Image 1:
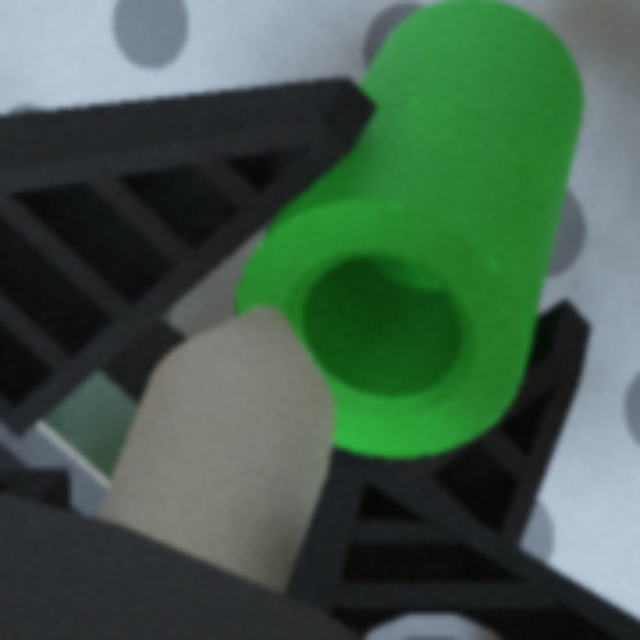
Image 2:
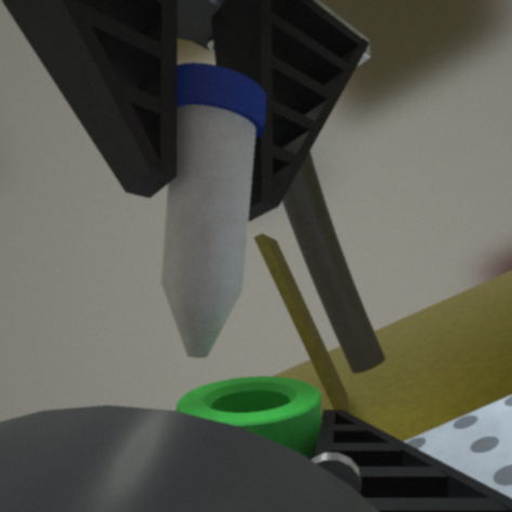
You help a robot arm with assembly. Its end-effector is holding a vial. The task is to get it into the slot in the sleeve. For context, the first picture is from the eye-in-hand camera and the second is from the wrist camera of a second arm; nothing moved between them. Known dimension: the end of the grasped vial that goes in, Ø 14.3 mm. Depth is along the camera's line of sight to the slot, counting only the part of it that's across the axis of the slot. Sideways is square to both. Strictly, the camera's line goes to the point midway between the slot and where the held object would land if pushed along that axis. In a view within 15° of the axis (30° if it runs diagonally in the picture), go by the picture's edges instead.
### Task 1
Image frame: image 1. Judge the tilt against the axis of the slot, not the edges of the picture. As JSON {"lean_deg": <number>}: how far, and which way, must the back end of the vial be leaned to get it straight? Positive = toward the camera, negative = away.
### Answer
{"lean_deg": -4}

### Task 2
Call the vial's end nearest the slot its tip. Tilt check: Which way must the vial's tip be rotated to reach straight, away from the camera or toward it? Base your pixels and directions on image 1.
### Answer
The tip must be rotated 4° toward the camera.

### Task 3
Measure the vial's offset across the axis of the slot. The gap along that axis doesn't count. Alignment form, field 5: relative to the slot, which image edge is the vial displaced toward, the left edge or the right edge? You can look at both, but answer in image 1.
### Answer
Left edge

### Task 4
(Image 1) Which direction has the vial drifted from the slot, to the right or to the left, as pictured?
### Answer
It has drifted to the left.

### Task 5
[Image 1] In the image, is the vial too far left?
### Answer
Yes

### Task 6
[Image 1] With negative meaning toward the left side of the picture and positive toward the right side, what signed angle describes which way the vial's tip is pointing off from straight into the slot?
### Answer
-8°

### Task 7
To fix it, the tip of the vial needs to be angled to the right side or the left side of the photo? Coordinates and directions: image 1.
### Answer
It needs to be angled to the right side.

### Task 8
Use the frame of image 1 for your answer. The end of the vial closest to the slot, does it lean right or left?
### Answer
It leans left.

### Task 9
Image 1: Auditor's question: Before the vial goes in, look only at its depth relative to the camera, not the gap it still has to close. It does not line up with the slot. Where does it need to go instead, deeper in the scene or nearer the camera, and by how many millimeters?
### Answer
Deeper in the scene, 1.9 mm

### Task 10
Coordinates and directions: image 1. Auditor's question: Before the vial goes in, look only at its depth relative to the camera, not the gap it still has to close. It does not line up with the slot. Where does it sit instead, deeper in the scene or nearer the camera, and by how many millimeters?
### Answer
Nearer the camera, 1.9 mm

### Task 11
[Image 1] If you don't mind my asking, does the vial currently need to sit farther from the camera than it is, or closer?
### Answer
farther
